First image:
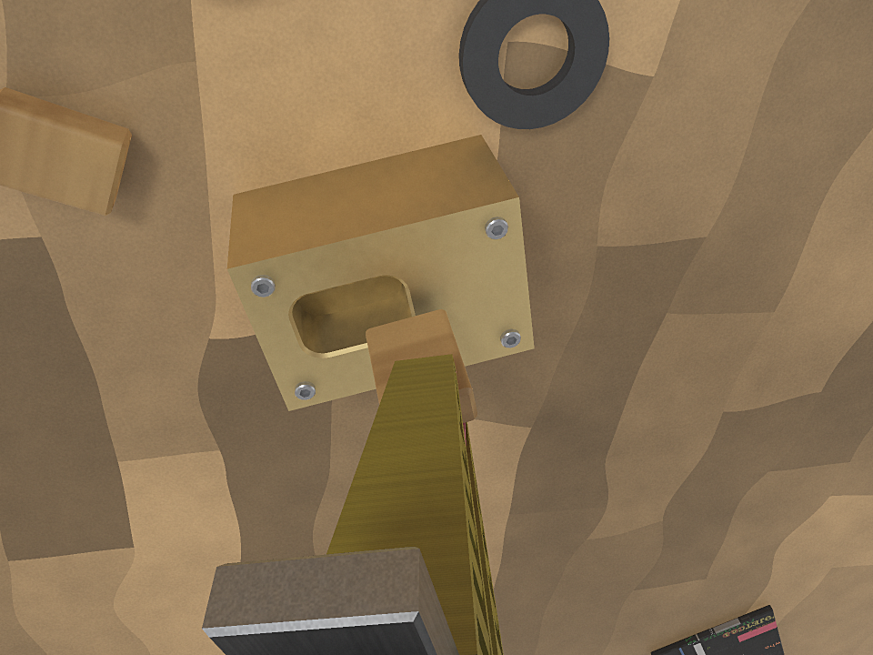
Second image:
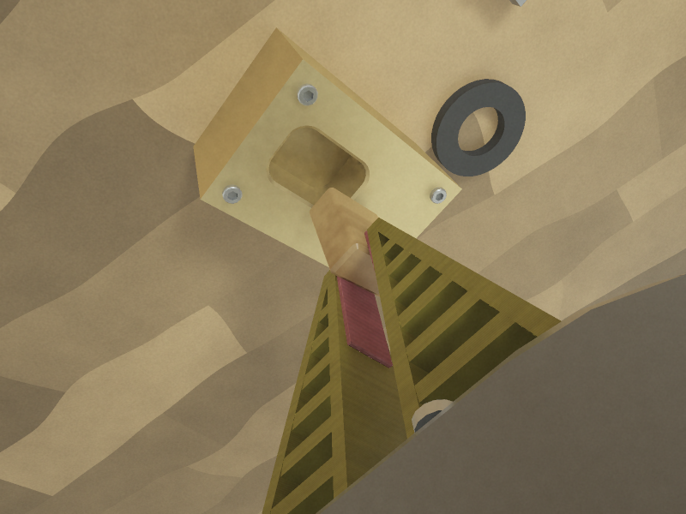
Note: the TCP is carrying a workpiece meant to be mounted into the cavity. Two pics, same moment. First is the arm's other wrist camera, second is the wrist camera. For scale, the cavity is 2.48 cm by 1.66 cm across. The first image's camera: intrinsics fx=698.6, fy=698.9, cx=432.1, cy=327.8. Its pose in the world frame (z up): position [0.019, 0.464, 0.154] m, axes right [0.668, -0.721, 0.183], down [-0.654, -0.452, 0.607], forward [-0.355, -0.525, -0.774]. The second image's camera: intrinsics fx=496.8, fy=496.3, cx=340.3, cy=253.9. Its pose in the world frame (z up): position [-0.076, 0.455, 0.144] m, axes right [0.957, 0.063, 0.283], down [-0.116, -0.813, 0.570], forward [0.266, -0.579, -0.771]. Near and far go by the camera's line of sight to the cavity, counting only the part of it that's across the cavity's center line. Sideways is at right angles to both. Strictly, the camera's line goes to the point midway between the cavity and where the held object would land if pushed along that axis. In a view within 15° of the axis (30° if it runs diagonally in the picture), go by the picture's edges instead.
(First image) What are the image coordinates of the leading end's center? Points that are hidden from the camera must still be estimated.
(408, 332)
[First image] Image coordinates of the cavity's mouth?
(353, 318)
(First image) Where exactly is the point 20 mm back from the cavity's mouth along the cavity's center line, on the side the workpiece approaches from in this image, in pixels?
(363, 379)
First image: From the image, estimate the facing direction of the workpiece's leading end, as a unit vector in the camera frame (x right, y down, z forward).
[-0.20, -0.65, 0.73]
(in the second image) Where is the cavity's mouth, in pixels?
(319, 173)
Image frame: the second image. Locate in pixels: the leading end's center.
(343, 212)
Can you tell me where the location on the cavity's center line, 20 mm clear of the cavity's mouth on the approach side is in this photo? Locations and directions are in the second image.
(342, 213)
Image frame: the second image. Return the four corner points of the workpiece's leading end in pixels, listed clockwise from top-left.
(330, 188), (374, 215), (355, 235), (311, 210)
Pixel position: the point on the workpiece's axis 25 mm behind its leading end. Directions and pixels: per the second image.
(371, 273)
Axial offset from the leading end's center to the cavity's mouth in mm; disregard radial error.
3.9 mm
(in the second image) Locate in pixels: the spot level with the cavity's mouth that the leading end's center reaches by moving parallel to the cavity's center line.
(339, 205)
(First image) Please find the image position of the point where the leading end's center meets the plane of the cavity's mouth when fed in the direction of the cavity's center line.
(405, 321)
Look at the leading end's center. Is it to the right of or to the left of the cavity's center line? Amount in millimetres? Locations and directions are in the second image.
Right, 0.3 mm
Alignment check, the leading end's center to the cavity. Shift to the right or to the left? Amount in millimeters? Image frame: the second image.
Left, 0.3 mm
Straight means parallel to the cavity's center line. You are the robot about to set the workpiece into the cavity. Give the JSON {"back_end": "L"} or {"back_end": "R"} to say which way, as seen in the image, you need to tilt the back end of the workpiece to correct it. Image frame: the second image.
{"back_end": "R"}
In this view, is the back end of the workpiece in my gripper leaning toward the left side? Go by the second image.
Yes
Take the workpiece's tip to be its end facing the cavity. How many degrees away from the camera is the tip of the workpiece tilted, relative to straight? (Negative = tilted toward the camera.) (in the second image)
-2°
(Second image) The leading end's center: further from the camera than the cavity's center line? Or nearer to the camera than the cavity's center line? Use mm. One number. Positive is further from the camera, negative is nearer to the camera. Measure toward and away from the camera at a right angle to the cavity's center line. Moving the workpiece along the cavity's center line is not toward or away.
11.6
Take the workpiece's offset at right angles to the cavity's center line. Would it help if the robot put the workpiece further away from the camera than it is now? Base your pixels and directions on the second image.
No
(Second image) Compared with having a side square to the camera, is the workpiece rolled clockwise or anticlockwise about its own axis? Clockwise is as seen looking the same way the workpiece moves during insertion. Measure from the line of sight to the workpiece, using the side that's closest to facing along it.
Anticlockwise
